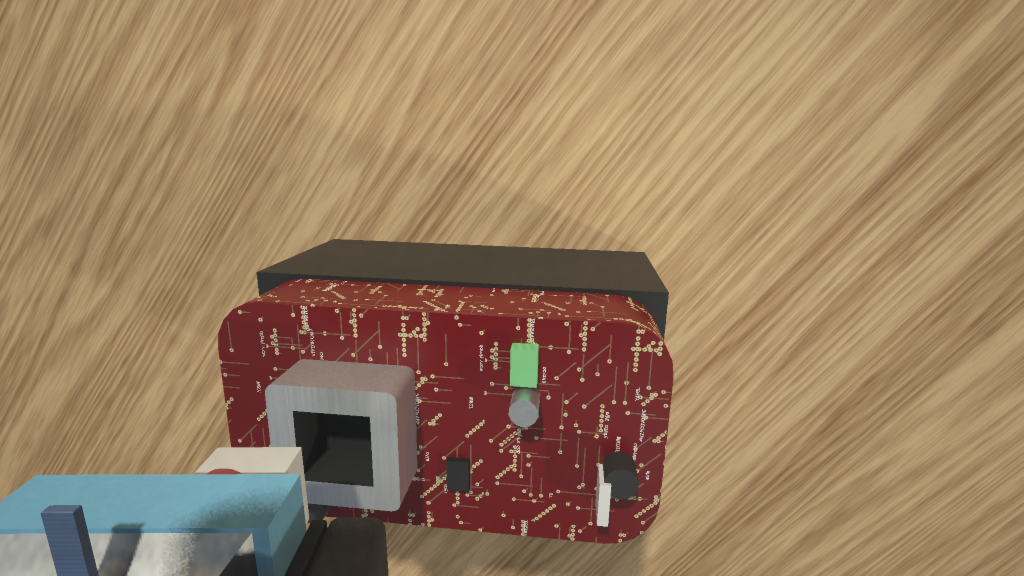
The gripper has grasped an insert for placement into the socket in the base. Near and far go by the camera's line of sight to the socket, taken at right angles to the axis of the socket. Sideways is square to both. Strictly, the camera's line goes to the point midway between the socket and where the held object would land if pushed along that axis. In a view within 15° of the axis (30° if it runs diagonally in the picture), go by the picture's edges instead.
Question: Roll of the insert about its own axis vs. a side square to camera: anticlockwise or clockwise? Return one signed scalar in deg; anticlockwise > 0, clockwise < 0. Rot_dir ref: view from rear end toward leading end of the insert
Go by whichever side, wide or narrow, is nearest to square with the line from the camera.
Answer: 35
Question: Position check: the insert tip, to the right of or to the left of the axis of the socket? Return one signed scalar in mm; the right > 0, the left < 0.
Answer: -6
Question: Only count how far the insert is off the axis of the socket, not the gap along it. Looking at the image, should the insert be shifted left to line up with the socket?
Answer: No
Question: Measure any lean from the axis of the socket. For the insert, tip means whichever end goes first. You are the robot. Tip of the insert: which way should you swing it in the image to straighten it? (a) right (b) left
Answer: a
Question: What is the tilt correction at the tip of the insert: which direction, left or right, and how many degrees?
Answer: Right, 6°
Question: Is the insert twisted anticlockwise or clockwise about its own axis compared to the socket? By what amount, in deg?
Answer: Anticlockwise, 1°
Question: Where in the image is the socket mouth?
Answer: [333, 449]
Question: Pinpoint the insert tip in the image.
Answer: [266, 481]
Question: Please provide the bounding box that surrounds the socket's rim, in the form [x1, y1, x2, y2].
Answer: [292, 410, 373, 486]
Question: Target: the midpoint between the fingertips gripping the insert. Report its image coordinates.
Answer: [197, 568]
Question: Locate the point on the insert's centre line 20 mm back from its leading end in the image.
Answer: [207, 566]
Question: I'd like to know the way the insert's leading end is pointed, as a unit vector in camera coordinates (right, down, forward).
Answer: [-0.01, -0.27, 0.96]
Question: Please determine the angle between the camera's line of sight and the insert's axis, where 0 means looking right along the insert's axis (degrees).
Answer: 41°
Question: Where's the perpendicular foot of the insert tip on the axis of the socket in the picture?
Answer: [293, 501]
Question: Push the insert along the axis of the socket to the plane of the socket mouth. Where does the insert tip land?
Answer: [309, 431]
